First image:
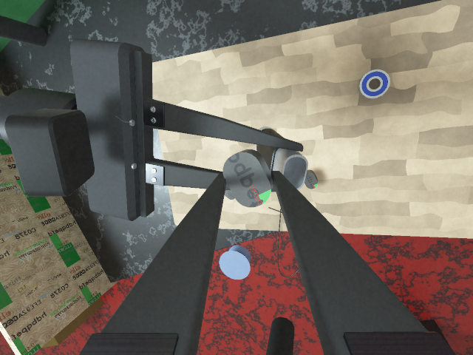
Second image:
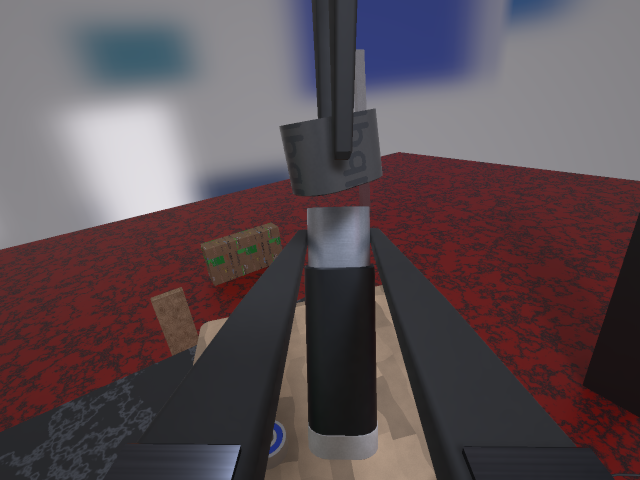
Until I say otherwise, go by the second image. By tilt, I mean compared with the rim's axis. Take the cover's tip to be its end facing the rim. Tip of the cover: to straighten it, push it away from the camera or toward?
Toward
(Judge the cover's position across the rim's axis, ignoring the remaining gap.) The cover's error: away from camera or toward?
Toward the camera.
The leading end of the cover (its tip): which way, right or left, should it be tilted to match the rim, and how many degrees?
Left, 7°
